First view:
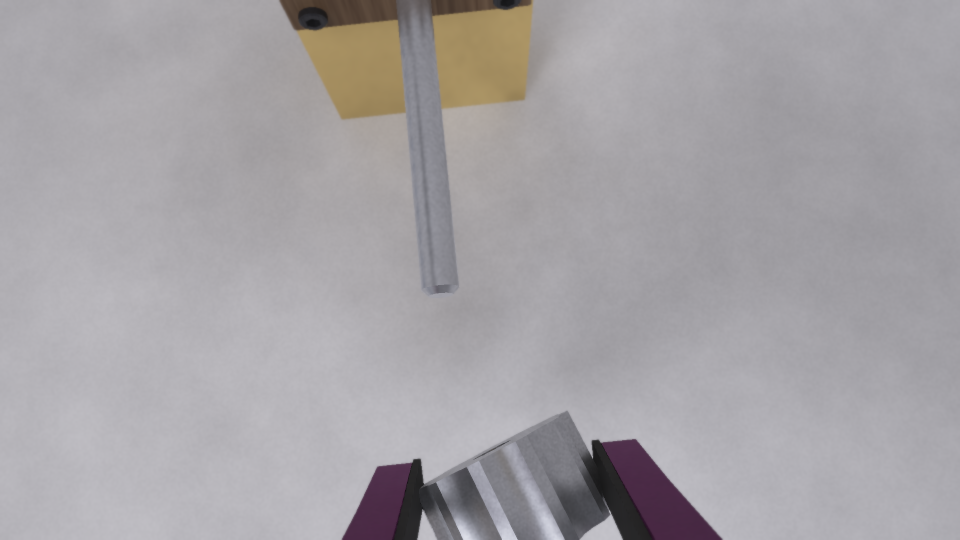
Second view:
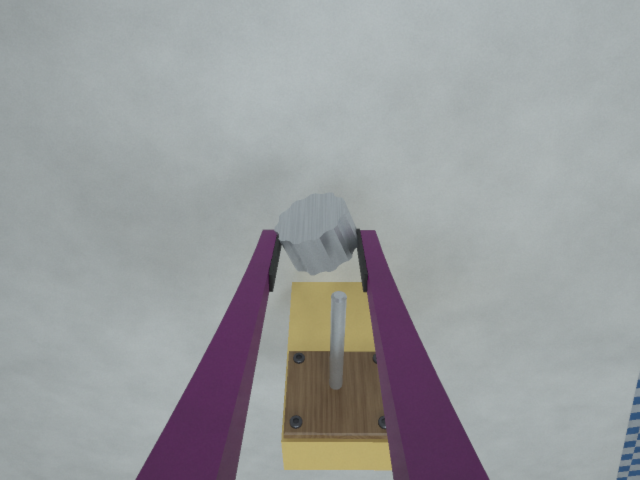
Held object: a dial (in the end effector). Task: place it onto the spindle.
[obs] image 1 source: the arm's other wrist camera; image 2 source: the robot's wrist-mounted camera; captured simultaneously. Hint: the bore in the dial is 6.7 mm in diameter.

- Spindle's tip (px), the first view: (440, 295)
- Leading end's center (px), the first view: (491, 449)
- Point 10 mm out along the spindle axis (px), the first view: (446, 355)
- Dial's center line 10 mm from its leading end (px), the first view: (521, 509)
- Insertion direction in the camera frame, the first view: [-0.10, -0.97, 0.22]
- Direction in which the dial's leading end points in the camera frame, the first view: [-0.45, -0.87, 0.19]
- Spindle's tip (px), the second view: (339, 295)
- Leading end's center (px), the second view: (325, 248)
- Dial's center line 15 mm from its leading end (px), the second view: (310, 218)
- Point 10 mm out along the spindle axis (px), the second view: (339, 277)
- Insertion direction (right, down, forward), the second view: [0.00, 0.75, 0.66]
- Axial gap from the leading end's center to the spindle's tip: 26 mm
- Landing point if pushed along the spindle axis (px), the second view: (324, 294)
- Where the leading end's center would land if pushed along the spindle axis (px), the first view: (475, 291)
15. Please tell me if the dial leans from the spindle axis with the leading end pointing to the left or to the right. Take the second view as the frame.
Right
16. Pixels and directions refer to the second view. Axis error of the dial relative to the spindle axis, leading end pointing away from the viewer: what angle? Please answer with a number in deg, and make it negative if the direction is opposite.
0
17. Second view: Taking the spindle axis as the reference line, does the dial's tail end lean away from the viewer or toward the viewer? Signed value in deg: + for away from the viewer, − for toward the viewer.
0
